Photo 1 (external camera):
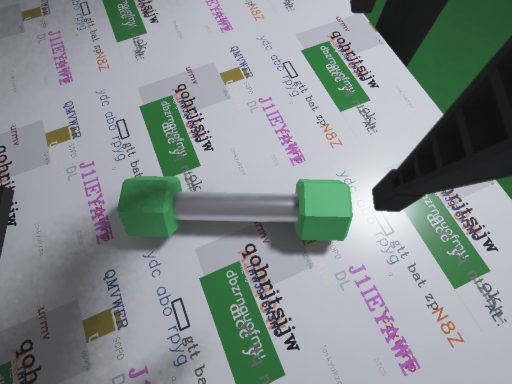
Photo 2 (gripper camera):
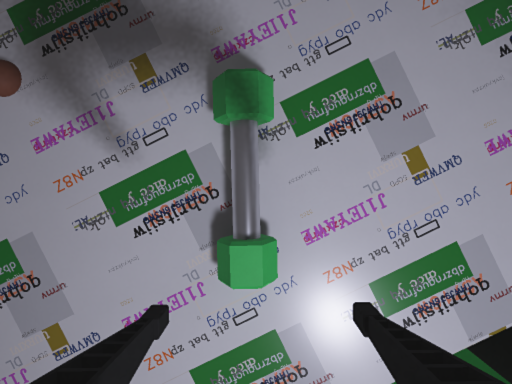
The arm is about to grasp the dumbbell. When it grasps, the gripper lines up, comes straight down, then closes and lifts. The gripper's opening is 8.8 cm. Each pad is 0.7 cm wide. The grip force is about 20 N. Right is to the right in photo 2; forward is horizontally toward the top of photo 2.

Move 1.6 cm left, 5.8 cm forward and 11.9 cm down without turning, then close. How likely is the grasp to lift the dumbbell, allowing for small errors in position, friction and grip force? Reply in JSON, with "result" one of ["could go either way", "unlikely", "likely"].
{"result": "unlikely"}

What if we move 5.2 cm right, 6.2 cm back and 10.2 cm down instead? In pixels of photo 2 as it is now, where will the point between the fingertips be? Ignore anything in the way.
[325, 339]

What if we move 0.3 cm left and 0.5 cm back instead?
[253, 322]

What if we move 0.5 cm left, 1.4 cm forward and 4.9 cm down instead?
[251, 260]
